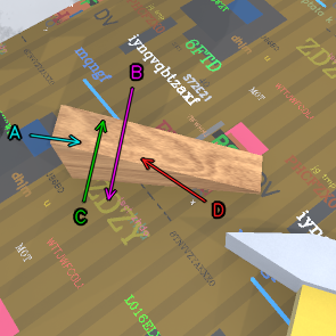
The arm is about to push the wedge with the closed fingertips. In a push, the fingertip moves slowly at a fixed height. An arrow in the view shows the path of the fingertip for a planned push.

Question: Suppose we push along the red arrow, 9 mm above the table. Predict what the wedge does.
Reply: It slides, and turns counterclockwise by about 20° (seen from above).
